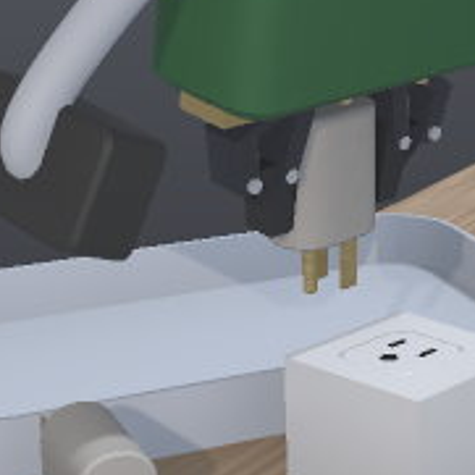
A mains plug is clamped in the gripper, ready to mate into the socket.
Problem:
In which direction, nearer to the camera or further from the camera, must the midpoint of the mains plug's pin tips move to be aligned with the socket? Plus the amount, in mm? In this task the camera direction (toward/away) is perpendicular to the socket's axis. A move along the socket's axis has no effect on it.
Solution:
Can't tell exactly from this view: probably between 28 mm nearer and 18 mm nearer. A closer look or another angle would help.
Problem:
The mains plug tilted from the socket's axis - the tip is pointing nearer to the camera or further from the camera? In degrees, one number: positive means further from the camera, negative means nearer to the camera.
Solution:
1
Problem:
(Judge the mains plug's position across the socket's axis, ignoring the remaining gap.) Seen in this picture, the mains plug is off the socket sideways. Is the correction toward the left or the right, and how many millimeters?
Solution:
Toward the right, 24 mm
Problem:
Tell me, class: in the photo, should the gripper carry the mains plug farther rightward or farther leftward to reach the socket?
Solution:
It should carry it farther rightward.
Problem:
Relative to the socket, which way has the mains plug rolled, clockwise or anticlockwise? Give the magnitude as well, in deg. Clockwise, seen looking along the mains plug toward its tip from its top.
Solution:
0°
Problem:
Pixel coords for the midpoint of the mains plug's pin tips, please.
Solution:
x=323, y=287
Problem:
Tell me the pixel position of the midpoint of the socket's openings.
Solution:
x=401, y=352
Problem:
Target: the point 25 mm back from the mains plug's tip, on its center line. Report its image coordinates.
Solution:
x=321, y=213
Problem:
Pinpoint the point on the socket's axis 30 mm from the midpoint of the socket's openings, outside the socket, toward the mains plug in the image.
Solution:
x=400, y=261
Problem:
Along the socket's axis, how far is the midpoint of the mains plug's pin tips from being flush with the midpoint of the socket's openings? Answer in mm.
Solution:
13 mm
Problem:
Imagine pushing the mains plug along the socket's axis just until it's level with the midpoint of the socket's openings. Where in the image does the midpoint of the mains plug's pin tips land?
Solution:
x=324, y=325
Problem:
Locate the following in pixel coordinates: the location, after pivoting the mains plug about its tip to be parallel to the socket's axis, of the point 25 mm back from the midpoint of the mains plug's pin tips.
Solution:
x=321, y=212
